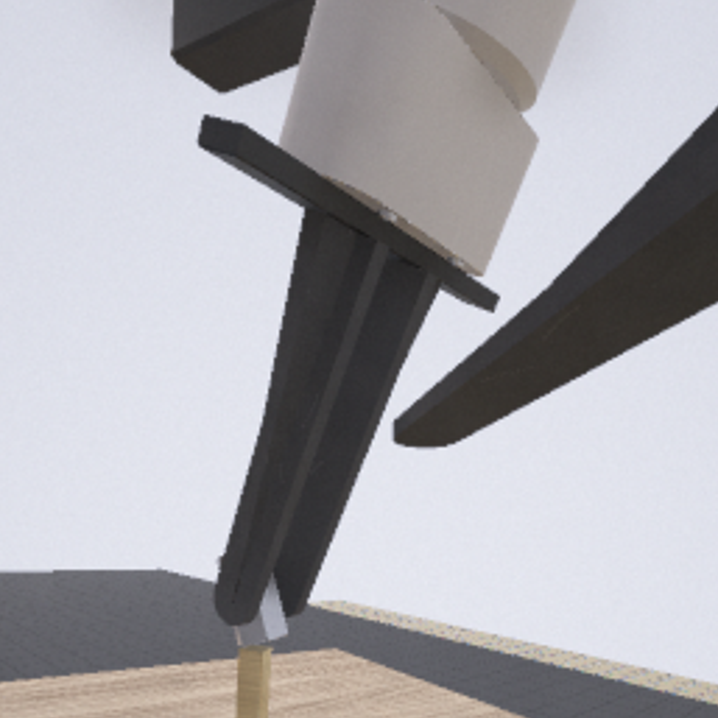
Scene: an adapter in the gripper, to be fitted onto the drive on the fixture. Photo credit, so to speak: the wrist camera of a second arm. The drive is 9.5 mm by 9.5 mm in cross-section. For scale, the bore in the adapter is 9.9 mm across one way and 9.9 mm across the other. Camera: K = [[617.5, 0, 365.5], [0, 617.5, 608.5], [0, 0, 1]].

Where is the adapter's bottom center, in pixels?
[263, 640]
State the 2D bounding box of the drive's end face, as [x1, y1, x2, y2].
[238, 644, 272, 652]
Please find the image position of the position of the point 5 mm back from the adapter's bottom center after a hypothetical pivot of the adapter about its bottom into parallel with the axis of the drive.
[263, 626]
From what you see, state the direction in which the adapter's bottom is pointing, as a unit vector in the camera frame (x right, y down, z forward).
[0.24, 0.97, 0.06]
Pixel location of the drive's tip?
[255, 648]
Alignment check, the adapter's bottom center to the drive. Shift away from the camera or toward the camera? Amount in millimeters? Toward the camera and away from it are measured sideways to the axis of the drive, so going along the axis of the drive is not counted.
Unclear from this view: somewhere between 9 mm toward and 10 mm away. A closer look or another angle would help.
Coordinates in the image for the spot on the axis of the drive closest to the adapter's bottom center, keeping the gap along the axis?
[256, 639]
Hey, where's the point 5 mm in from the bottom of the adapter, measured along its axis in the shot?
[259, 627]
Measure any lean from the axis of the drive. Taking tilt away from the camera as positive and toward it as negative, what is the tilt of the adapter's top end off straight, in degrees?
+8.3°
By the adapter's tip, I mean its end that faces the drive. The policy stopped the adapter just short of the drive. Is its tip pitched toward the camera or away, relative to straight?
Its tip is pitched toward the camera.
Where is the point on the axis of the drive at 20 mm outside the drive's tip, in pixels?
[258, 593]
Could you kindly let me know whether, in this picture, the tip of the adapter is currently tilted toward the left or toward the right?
The tip is tilted toward the right.
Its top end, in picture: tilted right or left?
left
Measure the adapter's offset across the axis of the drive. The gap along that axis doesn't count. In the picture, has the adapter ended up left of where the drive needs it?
No
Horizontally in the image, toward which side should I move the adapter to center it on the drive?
The left.
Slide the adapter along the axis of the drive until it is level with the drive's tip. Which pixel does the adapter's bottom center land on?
[262, 649]
